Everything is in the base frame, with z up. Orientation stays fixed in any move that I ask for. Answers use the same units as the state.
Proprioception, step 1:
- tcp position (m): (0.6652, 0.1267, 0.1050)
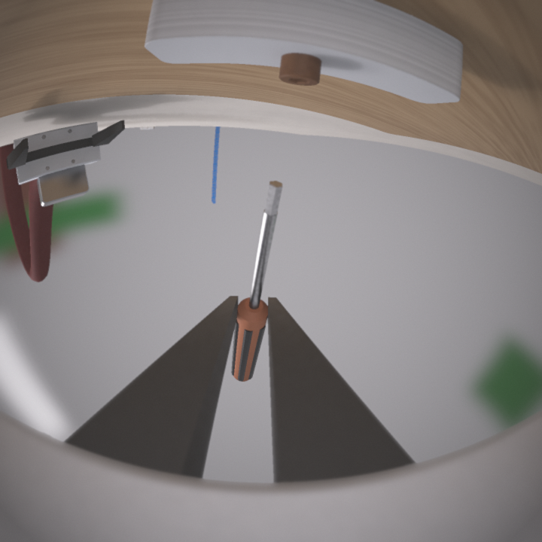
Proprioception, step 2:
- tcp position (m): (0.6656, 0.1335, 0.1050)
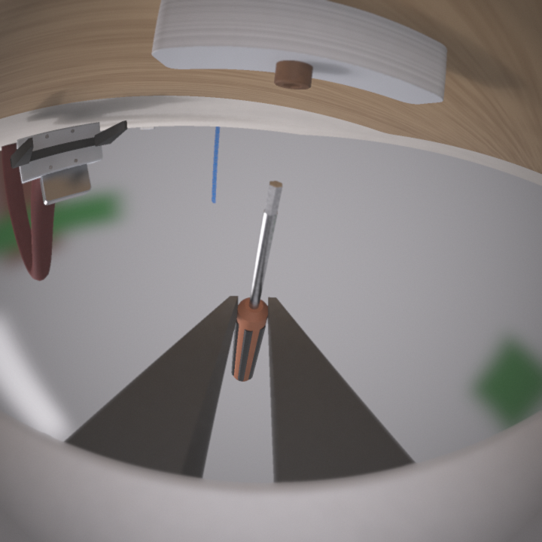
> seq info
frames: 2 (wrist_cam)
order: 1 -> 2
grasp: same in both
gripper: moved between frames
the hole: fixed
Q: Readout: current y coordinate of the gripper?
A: 0.1335 m
